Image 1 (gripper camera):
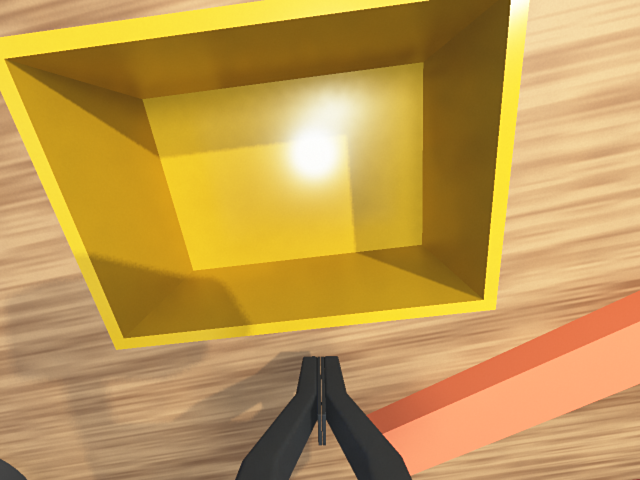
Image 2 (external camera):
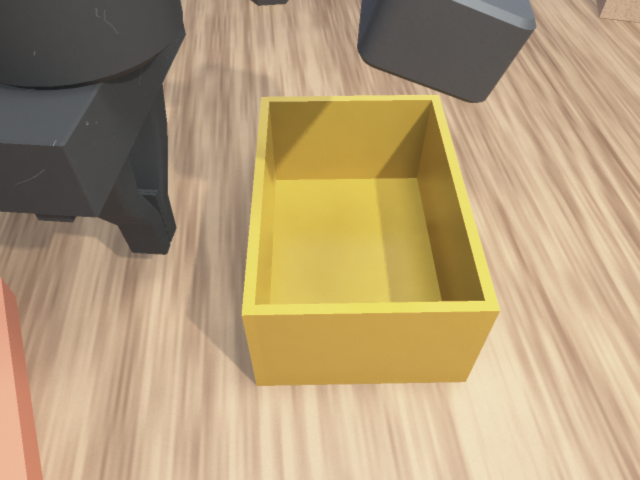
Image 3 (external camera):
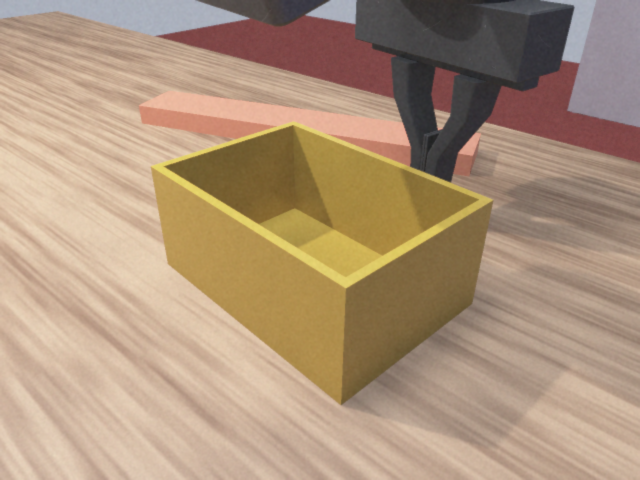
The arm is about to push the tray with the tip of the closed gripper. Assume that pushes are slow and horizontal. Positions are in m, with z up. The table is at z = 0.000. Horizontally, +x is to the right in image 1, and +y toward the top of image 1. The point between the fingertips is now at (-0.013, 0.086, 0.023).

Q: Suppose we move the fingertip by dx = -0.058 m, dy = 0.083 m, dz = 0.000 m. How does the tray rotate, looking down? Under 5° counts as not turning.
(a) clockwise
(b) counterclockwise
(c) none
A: a

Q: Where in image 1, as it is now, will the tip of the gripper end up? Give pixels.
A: (169, 199)

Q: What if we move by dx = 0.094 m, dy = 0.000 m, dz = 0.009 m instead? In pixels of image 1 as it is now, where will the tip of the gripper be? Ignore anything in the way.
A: (526, 382)
